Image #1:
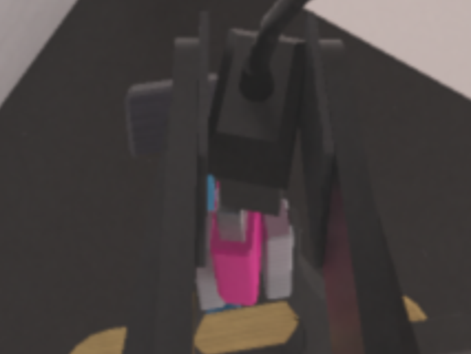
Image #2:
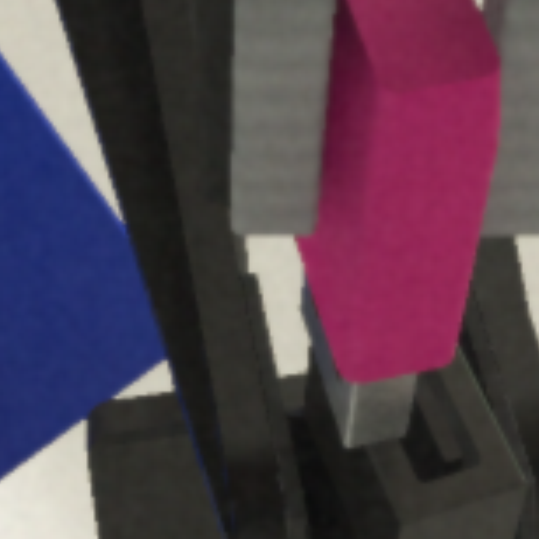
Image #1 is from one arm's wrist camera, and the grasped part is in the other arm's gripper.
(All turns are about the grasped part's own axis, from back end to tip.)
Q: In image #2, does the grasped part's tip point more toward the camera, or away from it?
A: Away
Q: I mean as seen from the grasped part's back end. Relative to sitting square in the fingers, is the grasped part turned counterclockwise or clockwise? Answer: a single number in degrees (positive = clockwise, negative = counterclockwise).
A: -14.2
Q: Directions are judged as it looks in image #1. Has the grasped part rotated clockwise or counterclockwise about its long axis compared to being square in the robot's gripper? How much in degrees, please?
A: Clockwise, 14.2 deg
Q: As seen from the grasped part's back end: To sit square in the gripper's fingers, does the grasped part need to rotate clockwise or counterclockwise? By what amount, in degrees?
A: Clockwise, 14.2 deg
